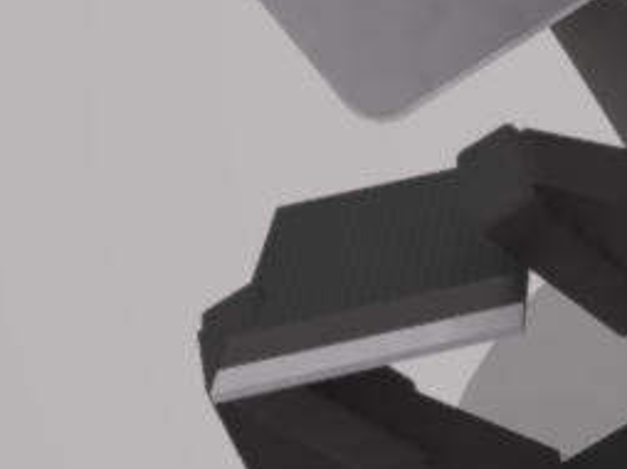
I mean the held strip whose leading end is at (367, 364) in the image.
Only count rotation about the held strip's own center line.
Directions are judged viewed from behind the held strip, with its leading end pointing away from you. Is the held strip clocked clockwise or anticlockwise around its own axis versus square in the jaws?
anticlockwise
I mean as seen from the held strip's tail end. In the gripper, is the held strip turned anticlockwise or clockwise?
anticlockwise
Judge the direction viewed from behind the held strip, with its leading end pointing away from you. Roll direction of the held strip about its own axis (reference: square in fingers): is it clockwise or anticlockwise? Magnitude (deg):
anticlockwise, 21 degrees
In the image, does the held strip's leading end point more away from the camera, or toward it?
toward
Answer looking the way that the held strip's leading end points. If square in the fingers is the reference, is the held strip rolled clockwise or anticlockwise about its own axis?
anticlockwise
